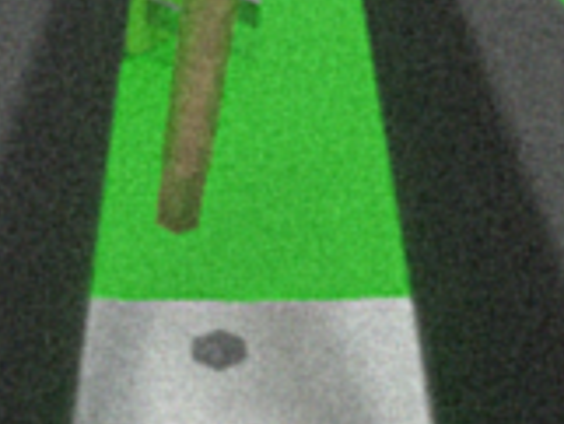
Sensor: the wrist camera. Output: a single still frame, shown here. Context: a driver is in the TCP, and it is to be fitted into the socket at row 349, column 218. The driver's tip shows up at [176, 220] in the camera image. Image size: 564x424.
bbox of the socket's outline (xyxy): [190, 329, 247, 370]
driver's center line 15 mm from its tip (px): [191, 126]
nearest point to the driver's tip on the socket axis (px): [218, 337]
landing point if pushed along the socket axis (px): [177, 232]
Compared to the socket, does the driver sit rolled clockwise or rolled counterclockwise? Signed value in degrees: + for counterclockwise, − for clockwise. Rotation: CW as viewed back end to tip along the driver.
0
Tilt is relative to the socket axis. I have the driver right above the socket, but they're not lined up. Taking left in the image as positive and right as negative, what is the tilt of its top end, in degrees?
-8°
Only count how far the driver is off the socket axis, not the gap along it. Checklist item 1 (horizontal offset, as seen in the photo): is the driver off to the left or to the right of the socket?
Left
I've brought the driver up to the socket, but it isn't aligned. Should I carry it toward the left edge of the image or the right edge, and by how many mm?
The right edge, 4 mm
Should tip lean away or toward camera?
toward
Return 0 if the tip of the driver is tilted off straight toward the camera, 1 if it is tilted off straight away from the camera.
1
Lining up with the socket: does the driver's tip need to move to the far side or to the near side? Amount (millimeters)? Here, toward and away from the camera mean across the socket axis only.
21 mm to the near side
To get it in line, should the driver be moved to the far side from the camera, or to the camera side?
To the camera side, 21 mm.
